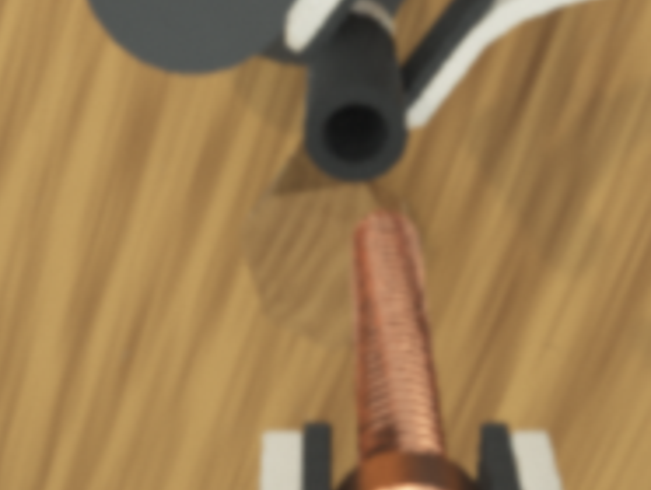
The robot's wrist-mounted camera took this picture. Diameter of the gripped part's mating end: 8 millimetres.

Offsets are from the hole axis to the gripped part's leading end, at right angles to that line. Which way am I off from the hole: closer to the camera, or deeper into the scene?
Deeper into the scene.
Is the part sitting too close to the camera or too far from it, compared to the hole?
Too far
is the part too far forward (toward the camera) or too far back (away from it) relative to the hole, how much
too far back, 2 mm
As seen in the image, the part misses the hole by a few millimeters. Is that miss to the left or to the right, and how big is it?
To the right, 3 mm
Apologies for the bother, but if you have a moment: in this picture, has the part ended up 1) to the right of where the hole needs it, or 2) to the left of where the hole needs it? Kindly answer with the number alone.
1
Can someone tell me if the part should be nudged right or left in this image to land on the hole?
It should be nudged left.
